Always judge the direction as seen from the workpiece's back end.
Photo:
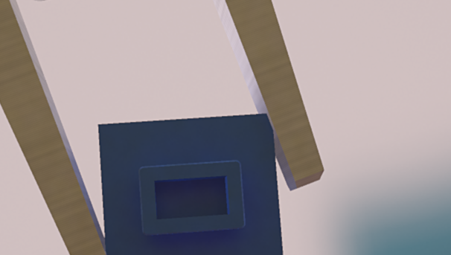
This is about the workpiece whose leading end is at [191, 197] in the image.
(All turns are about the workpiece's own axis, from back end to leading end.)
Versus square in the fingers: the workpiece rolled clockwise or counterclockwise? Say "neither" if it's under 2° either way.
Counterclockwise
